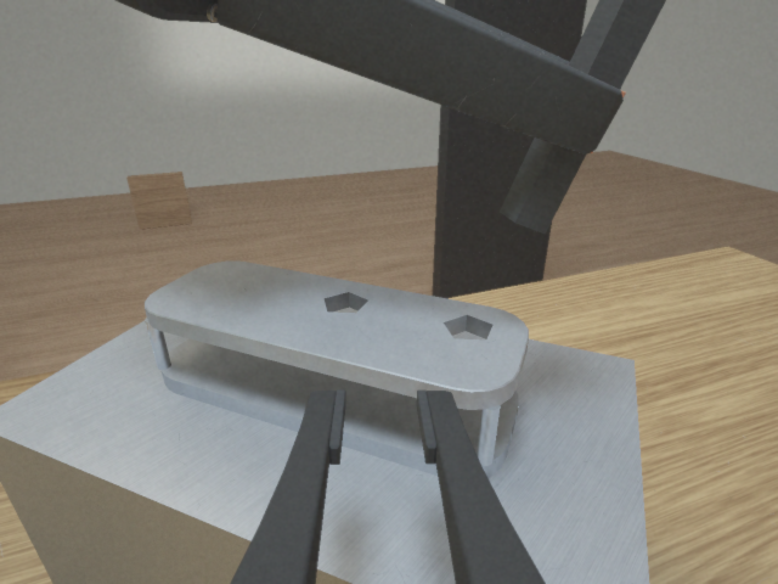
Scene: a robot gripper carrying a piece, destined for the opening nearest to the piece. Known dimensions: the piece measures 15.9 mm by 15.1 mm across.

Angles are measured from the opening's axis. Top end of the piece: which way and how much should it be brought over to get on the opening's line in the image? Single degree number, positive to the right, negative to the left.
-19°

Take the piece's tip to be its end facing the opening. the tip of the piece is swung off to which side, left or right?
left

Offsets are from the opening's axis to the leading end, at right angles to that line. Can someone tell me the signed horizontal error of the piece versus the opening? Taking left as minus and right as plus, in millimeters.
+14 mm

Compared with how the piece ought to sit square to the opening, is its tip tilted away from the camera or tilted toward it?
Toward it

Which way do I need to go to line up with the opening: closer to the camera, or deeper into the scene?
Closer to the camera.
